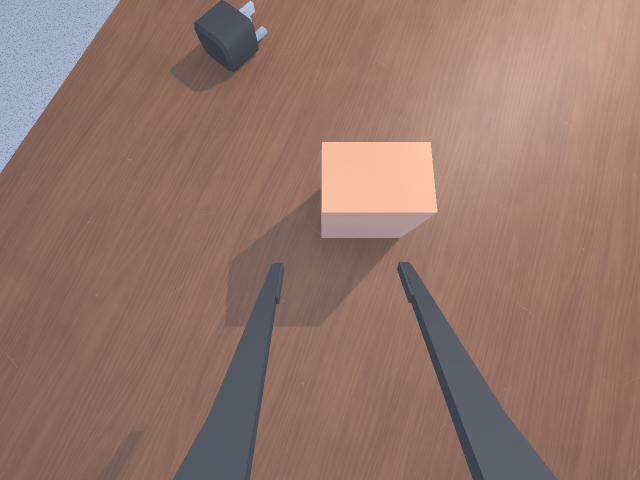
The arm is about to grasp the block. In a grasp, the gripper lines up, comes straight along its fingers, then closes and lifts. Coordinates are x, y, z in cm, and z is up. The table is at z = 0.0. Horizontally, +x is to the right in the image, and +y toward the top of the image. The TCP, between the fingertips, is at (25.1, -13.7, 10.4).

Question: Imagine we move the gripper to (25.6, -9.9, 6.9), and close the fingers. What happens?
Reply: A finger hits the block on the way in.

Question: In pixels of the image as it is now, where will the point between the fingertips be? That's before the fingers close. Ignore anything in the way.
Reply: (343, 211)

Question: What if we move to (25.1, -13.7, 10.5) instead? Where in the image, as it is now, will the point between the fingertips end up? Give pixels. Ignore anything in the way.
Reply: (341, 265)

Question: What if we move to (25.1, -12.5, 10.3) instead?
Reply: (340, 241)

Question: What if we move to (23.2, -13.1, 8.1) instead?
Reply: (303, 260)

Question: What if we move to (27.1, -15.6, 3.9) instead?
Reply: (361, 302)

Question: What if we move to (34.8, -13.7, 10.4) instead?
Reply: (547, 265)

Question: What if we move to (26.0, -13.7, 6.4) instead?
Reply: (351, 272)

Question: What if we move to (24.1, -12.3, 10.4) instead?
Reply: (319, 236)

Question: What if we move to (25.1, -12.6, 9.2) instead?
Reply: (338, 247)
